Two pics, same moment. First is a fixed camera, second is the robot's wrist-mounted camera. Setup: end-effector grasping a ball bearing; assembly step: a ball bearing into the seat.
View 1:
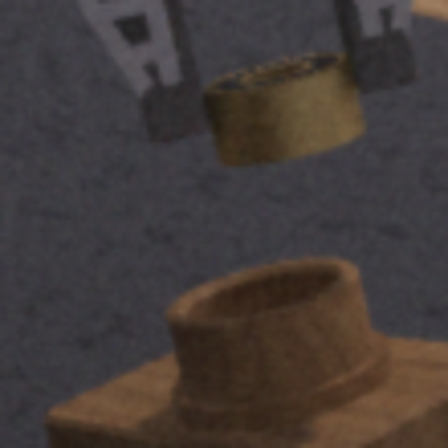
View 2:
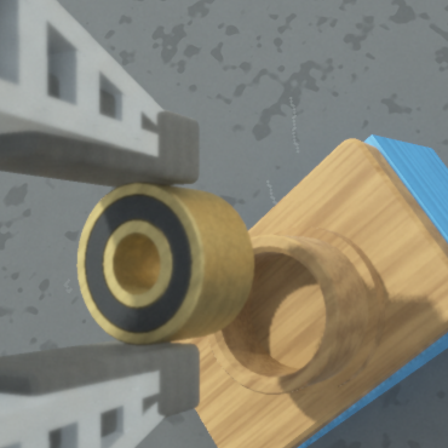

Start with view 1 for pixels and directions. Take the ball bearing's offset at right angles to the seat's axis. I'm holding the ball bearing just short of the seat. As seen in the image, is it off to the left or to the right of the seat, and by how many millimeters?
To the right, 8.9 mm
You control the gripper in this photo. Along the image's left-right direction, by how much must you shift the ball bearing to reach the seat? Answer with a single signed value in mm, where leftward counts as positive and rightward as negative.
+8.9 mm
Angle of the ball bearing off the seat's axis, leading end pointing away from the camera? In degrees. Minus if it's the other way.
0
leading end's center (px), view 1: (292, 144)
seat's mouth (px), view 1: (261, 290)
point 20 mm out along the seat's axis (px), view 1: (229, 155)
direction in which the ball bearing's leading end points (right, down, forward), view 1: [0.22, 0.97, 0.09]
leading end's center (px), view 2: (192, 263)
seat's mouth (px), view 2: (267, 314)
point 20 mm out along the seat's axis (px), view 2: (187, 325)
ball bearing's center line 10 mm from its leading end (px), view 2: (139, 263)
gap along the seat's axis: 19.5 mm
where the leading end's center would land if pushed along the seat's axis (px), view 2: (270, 263)
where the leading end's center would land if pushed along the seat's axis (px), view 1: (322, 276)
